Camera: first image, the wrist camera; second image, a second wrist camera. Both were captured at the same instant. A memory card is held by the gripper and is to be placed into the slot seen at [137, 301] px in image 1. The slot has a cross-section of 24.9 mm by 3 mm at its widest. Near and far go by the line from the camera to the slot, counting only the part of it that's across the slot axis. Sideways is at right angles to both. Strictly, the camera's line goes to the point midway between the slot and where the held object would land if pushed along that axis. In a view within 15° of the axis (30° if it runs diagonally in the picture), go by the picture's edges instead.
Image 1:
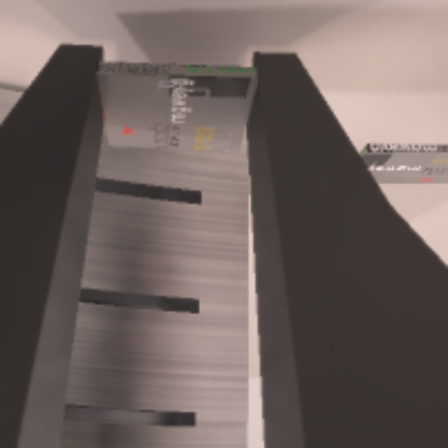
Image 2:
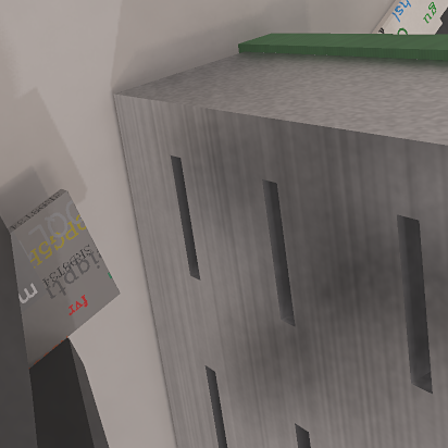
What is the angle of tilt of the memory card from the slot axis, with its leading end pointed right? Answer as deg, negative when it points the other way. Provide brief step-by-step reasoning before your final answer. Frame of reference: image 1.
Leading end at (174, 144)
30 mm back along its center line: (177, 75)
If it were straight, that would be at (231, 77)
The difference has a component of 51.8 px left
At about 6.31 px/mm, that's 51.8 / 6.31 = 8.2 mm
Its tail end leans asin(8.2 / 30) = 16° that way, so its leading end points right
Answer: 16
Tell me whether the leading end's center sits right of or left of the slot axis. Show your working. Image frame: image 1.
Leading end at (174, 144), slot at (137, 301)
Gap along the axis ≈ 18.4 mm
Pushed straight in, it lands at (148, 174)
Its miss has a component of 9.2 px right
Scale that way ≈ 4.92 px/mm
Offset = 9.2 / 4.92 = 1.9 mm
Answer: right
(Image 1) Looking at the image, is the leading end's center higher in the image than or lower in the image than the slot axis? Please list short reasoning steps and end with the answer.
Leading end at (174, 144), slot at (137, 301)
Gap along the axis ≈ 18.4 mm
Pushed straight in, it lands at (148, 174)
Its miss has a component of 127.9 px up in the image
Scale that way ≈ 4.77 px/mm
Offset = 127.9 / 4.77 = 26.8 mm
Answer: higher
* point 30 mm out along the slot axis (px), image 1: (183, 272)
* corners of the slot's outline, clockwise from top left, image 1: (73, 286), (199, 298), (198, 313), (72, 301)
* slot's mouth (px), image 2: (278, 254)
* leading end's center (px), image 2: (92, 241)
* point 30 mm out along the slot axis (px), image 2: (123, 327)
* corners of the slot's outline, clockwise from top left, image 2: (262, 179), (276, 183), (295, 327), (280, 319)
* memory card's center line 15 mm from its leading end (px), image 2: (28, 291)
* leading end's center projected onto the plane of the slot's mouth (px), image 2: (172, 209)
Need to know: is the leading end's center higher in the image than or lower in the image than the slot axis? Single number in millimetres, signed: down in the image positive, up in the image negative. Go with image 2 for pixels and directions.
-14.2
